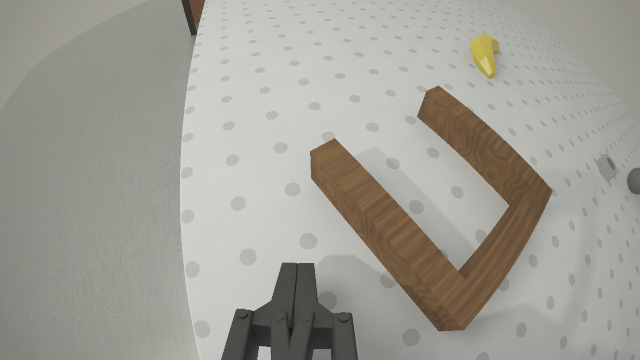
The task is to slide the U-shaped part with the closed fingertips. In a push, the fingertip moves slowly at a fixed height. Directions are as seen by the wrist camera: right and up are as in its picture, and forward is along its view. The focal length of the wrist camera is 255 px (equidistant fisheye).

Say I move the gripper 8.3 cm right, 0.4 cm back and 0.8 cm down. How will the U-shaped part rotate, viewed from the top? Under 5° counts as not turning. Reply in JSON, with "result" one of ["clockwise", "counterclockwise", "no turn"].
{"result": "counterclockwise"}

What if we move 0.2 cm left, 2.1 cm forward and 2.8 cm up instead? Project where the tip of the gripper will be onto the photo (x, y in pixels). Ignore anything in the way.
[298, 217]

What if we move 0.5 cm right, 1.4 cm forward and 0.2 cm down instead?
[309, 270]

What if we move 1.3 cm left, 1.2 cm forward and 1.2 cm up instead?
[277, 248]
